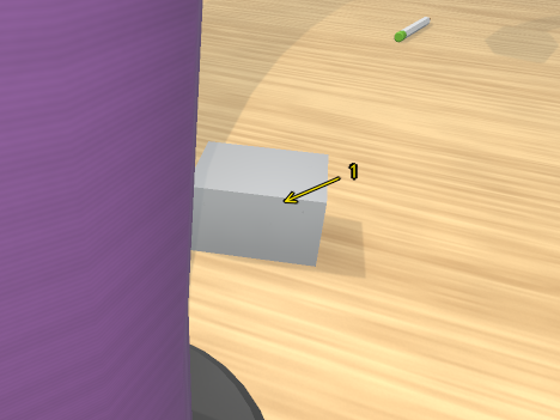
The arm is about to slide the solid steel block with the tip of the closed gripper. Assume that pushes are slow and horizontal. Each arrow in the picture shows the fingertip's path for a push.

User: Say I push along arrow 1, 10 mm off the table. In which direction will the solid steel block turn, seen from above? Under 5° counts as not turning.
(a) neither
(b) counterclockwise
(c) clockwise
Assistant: c
